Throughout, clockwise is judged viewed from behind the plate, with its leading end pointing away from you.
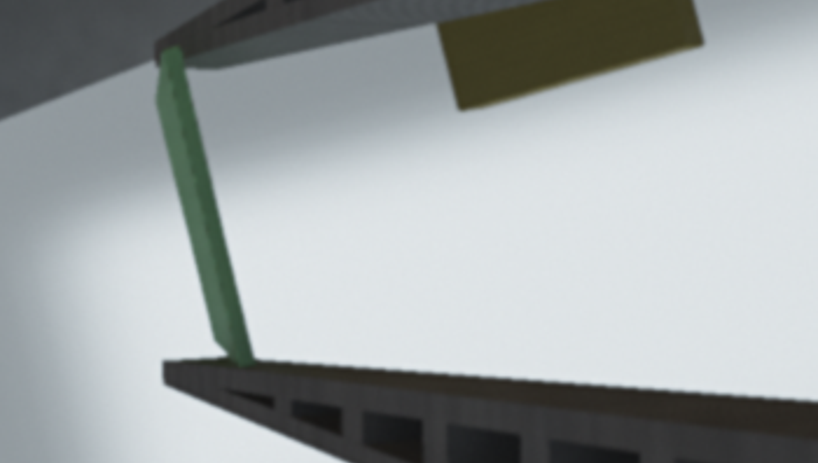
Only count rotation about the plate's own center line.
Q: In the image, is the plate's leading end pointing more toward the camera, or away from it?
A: Away
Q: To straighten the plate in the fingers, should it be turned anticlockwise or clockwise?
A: Clockwise
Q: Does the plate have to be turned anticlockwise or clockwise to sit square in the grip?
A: Clockwise
